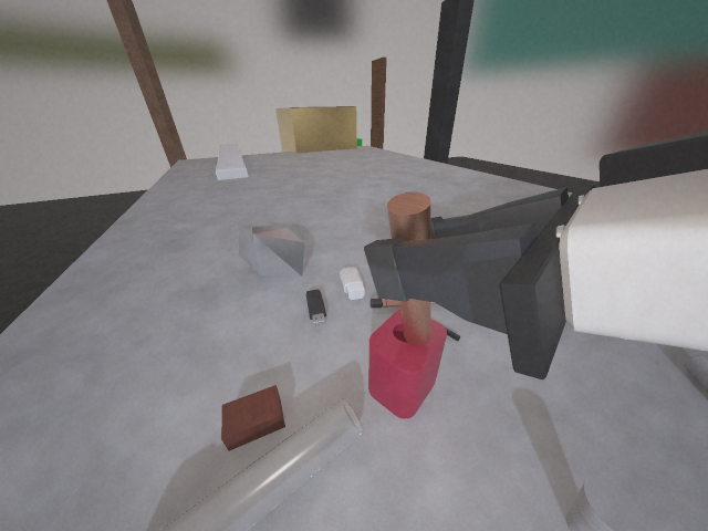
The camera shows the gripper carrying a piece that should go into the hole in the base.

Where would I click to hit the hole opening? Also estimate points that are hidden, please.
(405, 332)
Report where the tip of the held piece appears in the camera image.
(417, 334)
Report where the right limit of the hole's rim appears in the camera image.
(418, 335)
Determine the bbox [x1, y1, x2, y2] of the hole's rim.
[392, 323, 418, 342]
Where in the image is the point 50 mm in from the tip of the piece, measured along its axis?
(414, 286)
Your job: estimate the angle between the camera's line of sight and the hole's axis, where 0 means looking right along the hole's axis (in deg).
44°
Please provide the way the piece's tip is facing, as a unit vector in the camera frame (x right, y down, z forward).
[0.20, 0.71, 0.67]
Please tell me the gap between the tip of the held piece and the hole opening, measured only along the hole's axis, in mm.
4.3 mm
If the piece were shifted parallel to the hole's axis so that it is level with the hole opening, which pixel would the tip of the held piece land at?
(416, 339)
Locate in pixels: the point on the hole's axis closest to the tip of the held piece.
(406, 328)
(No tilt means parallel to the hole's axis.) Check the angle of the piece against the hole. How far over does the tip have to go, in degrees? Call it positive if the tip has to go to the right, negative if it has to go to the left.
-7°
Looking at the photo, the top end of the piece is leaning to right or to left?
left
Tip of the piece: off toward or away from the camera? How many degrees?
Away, 14°
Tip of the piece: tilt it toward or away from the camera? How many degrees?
Toward, 14°
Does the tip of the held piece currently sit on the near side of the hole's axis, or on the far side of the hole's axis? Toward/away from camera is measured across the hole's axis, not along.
Near side
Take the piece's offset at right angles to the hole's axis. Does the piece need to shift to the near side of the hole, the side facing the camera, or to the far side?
far
